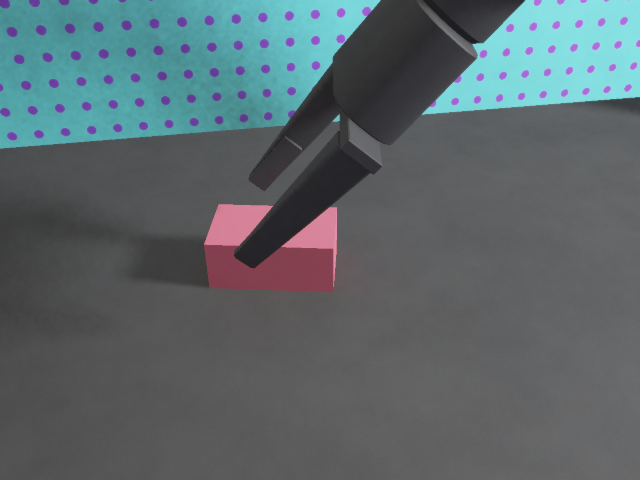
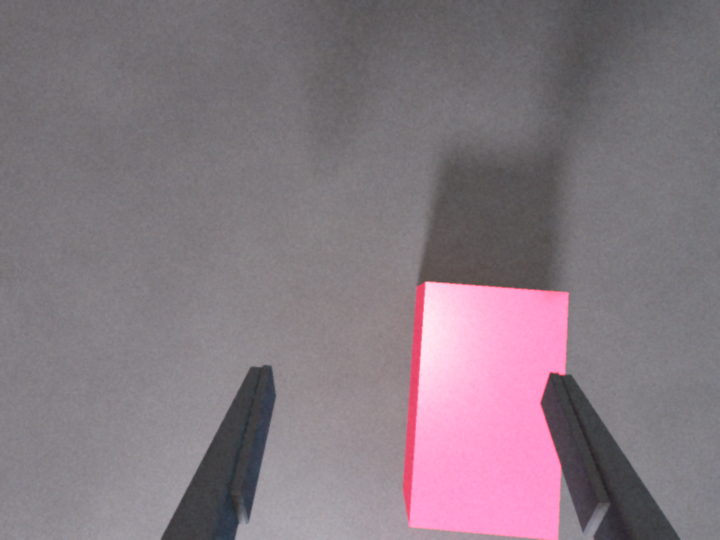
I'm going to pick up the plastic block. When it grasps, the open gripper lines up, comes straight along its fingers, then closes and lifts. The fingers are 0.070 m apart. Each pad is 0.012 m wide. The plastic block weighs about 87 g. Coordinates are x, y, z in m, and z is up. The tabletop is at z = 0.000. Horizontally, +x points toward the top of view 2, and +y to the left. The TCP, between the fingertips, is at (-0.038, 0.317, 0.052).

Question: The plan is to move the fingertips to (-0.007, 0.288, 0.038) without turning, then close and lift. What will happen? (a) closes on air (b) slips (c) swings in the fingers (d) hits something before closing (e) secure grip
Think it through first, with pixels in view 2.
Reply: Open fingertips: (382, 266) and (623, 271)
Their height above the table: 0.038 m
Way in: clear.
Between the pads: nothing. They close 0.005 m to the side of it.
Answer: a

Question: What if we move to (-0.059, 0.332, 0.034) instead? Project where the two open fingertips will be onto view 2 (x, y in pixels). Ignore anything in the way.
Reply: (234, 442) and (473, 449)

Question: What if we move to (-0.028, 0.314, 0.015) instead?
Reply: (305, 333) and (514, 338)
